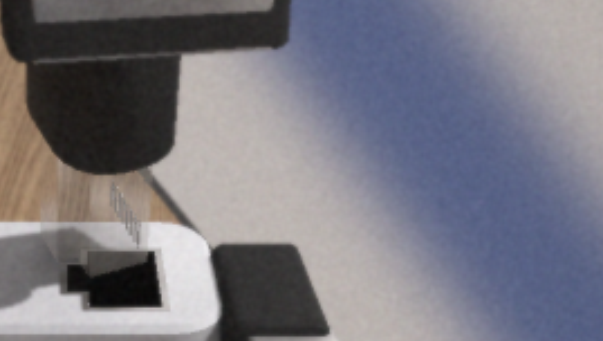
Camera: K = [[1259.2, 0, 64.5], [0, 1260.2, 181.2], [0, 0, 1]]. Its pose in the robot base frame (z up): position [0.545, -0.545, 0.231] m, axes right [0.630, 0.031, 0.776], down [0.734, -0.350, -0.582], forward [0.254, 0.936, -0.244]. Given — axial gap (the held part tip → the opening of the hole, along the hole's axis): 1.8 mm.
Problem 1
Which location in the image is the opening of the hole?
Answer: (123, 278)

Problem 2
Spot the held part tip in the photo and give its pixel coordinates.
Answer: (96, 237)

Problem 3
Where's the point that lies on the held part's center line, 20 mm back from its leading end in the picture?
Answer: (100, 83)

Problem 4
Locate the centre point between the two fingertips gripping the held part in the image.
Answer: (113, 4)

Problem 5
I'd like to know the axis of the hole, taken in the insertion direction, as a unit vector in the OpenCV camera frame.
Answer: [0.00, 0.92, 0.40]

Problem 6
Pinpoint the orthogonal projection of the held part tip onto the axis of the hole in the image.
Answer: (123, 262)

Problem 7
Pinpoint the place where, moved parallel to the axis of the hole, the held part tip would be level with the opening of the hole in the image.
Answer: (96, 252)

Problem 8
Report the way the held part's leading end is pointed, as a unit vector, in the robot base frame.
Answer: [0.73, 0.32, -0.61]

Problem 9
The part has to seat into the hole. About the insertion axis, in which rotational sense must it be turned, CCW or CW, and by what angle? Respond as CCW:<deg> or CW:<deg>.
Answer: CW:22

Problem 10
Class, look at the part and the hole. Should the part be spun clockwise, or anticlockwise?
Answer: clockwise

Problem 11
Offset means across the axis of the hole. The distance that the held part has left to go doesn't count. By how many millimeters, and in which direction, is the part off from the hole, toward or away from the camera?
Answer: 5.9 mm away from the camera

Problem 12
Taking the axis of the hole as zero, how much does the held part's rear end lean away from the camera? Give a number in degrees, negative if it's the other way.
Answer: -15

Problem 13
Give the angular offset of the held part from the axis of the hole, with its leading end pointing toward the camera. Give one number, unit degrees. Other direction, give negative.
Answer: -15

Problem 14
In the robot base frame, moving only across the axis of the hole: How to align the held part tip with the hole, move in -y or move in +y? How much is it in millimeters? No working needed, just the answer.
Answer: -y, 5.9 mm

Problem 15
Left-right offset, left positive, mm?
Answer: 2.9 mm

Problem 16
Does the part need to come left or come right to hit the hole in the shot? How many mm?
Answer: Right, 2.9 mm

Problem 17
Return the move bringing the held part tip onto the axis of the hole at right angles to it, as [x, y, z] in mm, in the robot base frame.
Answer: [2.0, -5.9, 2.0]
